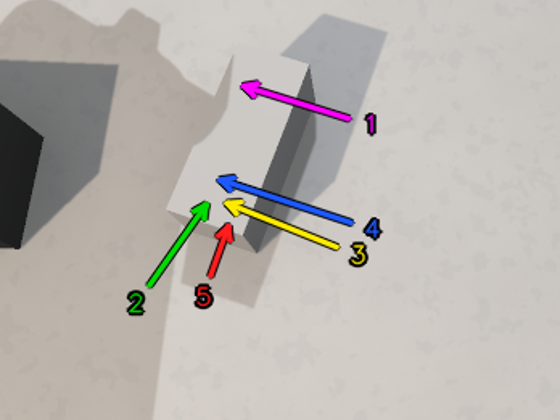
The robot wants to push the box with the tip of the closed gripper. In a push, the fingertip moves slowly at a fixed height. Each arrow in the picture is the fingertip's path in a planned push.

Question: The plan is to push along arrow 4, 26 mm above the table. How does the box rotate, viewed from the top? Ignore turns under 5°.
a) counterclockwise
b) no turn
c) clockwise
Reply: c
